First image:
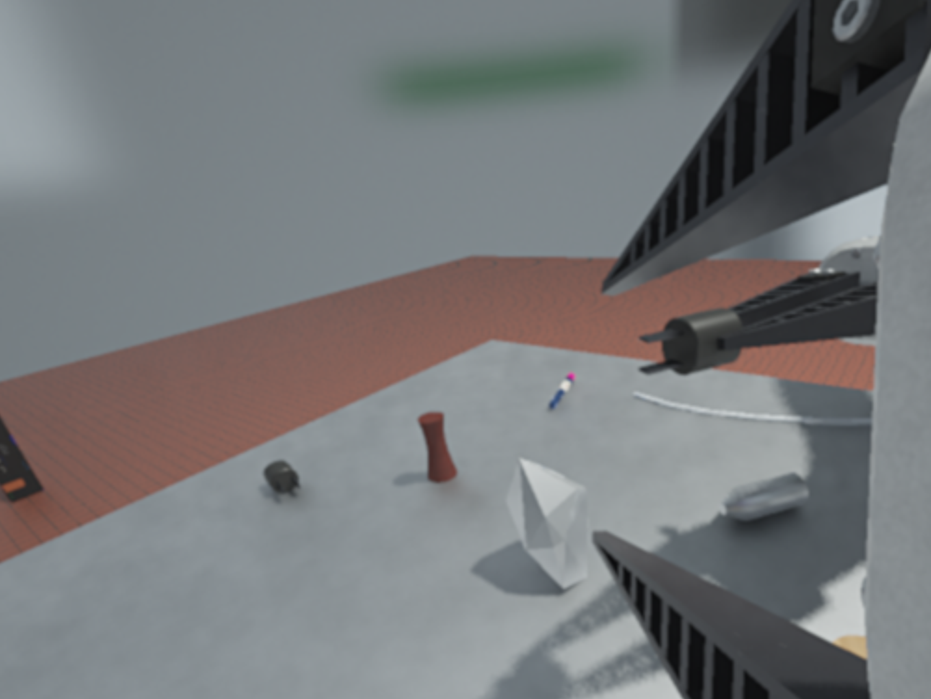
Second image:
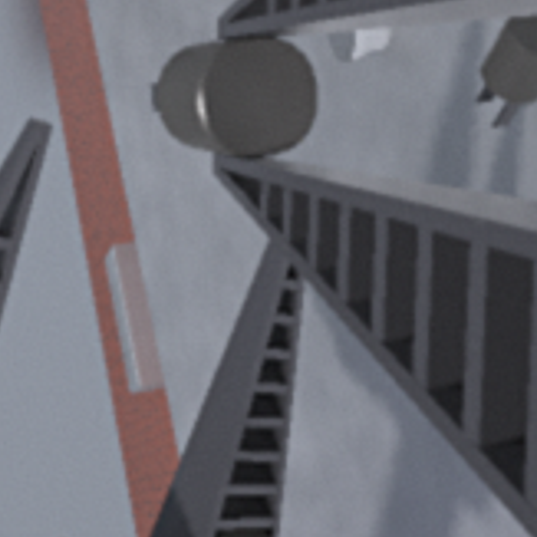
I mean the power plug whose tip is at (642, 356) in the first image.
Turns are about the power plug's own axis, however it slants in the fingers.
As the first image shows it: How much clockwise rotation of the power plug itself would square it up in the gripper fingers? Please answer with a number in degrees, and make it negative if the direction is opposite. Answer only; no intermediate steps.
-8
